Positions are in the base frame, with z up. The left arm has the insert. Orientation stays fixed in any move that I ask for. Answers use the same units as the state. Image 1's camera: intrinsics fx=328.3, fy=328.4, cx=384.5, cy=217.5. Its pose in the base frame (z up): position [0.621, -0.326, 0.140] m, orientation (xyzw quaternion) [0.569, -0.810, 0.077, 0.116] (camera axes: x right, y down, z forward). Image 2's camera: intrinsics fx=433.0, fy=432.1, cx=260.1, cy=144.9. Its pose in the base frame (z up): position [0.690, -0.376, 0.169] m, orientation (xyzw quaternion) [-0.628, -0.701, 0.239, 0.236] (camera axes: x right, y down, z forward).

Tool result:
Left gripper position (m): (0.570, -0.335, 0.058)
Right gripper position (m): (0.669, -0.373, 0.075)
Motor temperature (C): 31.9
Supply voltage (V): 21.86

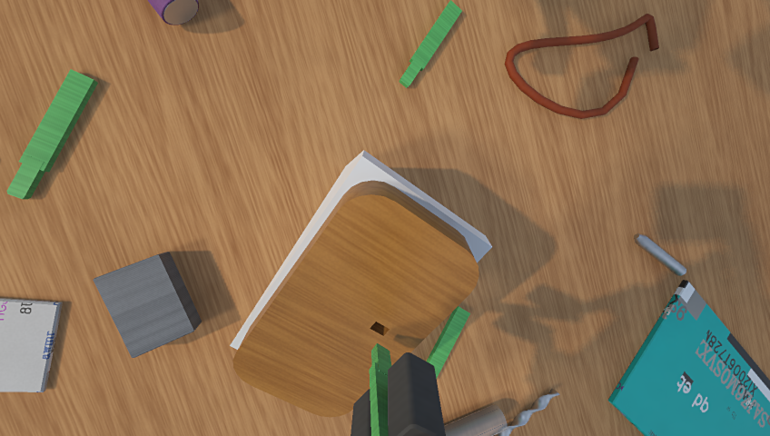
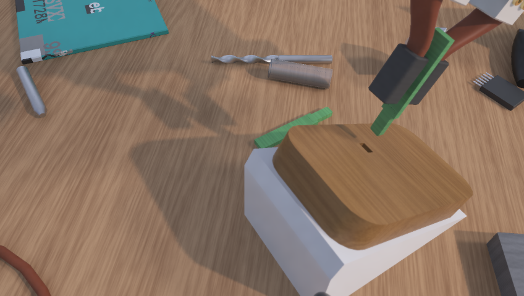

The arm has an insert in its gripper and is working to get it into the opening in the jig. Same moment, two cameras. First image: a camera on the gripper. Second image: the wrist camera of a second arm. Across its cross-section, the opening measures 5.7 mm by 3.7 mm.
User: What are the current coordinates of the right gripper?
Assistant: (0.669, -0.373, 0.075)
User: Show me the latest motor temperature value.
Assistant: 31.9 C
